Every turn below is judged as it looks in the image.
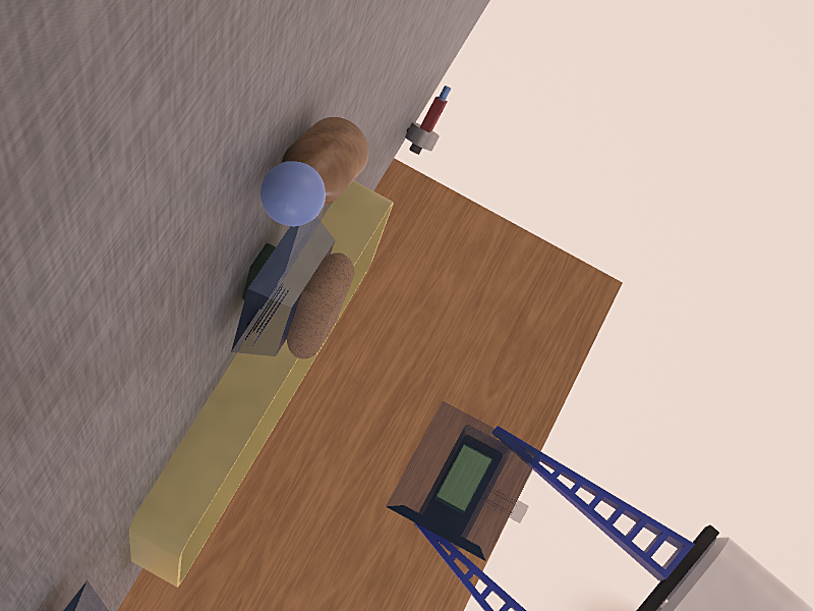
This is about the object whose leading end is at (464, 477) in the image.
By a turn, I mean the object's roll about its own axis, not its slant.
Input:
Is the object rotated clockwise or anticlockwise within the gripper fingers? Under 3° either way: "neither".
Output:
Anticlockwise
